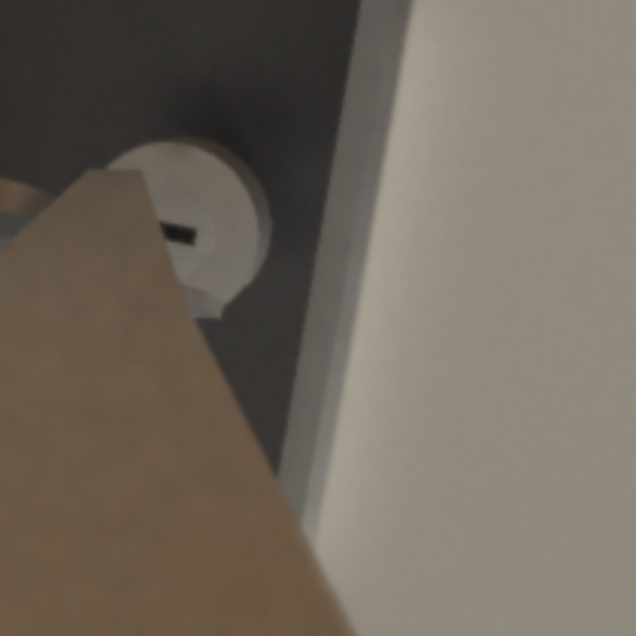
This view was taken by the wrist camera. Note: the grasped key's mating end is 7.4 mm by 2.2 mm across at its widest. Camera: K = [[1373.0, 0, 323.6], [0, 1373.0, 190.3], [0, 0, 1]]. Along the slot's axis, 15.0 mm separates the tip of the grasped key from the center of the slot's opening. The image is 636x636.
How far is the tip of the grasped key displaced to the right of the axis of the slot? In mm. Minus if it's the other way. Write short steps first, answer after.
Tip at x=215, y=310, slot at x=170, y=232
Gap along the axis ≈ 15.0 mm
Pushed straight in, it lands at x=241, y=287
Its miss has a component of 70.5 px to the right
Scale that way ≈ 6.67 px/mm
Offset = 70.5 / 6.67 = 10.6 mm
Answer: 10.6

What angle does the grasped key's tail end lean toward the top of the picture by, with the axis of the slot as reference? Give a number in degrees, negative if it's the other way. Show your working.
Tip at x=215, y=310
30 mm back along its center line: x=67, y=251
If it were straight, that would be at x=148, y=370
The difference has a component of 104.8 px toward the top of the picture
At about 8.49 px/mm, that's 104.8 / 8.49 = 12.3 mm
Its tail end leans asin(12.3 / 30) = 24° that way, so its tip points toward the bottom of the picture
Answer: 24

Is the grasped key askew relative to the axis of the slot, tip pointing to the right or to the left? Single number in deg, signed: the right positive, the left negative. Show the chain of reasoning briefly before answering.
Tip at x=215, y=310
30 mm back along its center line: x=67, y=251
If it were straight, that would be at x=148, y=370
The difference has a component of 92.7 px to the left
At about 8.32 px/mm, that's 92.7 / 8.32 = 11.1 mm
Its tail end leans asin(11.1 / 30) = 22° that way, so its tip points to the right
Answer: 22

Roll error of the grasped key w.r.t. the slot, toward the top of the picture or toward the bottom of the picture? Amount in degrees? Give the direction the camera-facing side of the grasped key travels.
10° up

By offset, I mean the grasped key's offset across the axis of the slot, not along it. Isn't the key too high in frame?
No

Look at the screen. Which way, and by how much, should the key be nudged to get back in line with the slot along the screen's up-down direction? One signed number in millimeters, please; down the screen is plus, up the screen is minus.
-7.7 mm

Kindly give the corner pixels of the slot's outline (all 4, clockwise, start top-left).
x=145, y=218, x=197, y=228, x=194, y=246, x=143, y=235

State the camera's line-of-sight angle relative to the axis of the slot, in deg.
19

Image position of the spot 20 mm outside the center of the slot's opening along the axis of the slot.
x=127, y=258

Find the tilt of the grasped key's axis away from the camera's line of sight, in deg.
38
